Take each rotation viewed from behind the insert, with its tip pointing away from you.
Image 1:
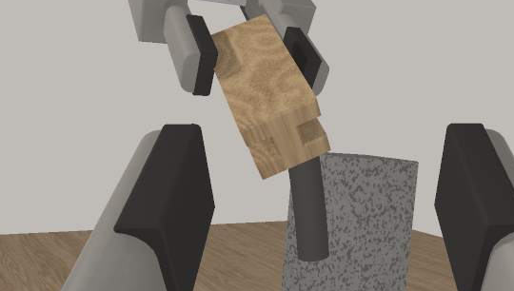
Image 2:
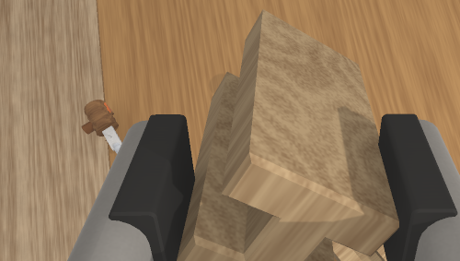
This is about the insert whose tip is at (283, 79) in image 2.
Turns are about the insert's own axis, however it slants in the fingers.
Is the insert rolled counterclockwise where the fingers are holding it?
No

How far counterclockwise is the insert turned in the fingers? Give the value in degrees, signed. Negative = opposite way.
-31
